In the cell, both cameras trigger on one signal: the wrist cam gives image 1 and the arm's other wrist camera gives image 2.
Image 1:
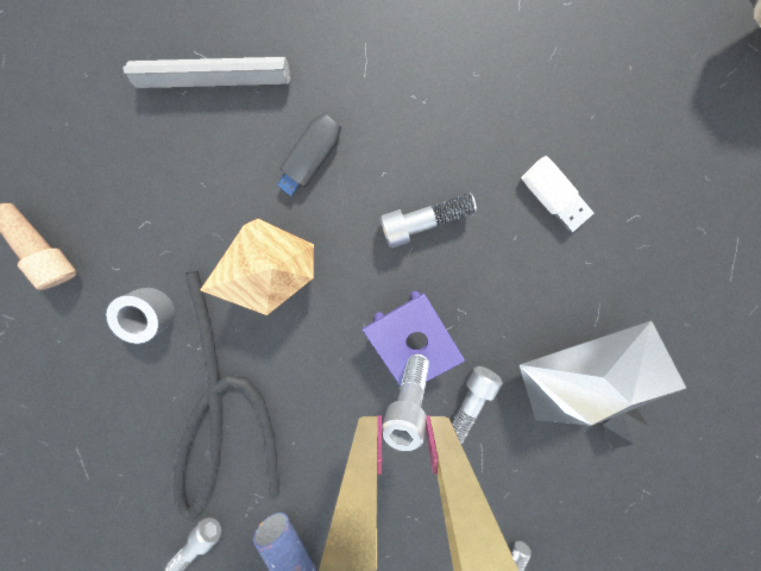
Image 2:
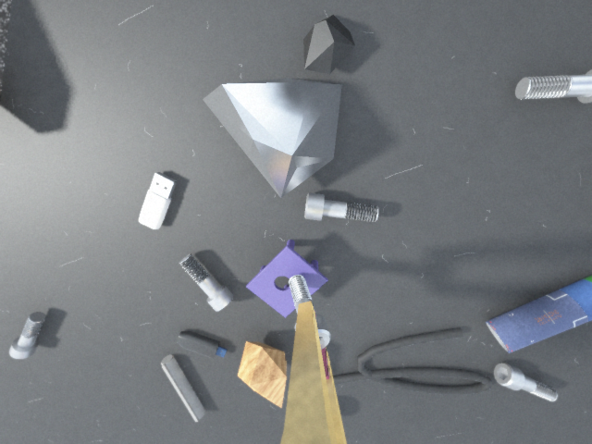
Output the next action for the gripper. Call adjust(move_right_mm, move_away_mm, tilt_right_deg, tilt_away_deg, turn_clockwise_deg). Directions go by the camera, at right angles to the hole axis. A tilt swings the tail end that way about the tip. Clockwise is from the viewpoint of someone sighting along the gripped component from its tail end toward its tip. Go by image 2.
adjust(-8.1, 4.4, -17, -8, 0)
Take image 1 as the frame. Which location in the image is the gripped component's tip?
(418, 362)
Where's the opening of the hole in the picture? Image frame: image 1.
(417, 342)
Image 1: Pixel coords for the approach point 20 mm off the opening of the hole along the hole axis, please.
(422, 363)
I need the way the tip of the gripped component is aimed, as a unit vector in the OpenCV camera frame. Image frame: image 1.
[0.24, -0.45, 0.86]
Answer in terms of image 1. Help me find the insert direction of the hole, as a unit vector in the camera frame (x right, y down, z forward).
[0.00, -0.27, 0.96]
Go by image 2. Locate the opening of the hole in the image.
(282, 283)
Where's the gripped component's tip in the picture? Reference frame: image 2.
(296, 280)
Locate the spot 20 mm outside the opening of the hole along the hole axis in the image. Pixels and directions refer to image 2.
(278, 304)
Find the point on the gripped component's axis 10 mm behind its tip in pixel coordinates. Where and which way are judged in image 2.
(300, 292)
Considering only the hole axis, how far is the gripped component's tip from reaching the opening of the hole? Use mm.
1.6 mm
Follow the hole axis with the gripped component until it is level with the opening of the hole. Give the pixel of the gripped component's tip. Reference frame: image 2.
(296, 279)
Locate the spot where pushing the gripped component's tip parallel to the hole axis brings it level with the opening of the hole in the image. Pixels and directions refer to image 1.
(418, 360)
